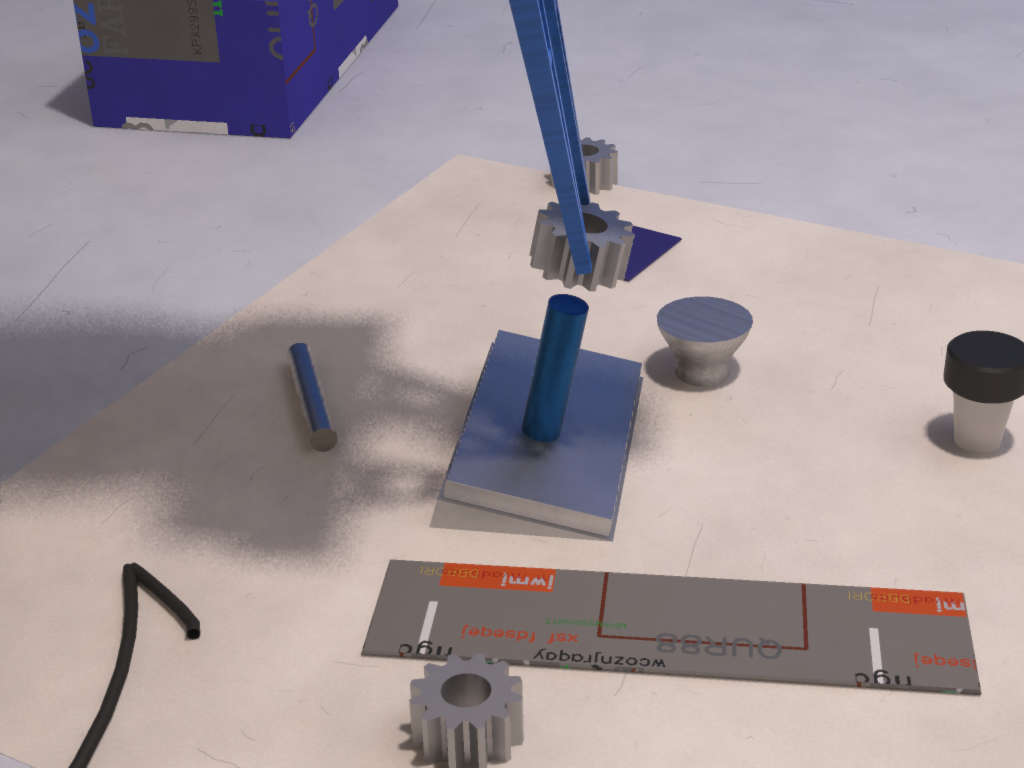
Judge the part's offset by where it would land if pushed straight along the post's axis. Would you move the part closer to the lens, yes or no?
No
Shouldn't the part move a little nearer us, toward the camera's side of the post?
No
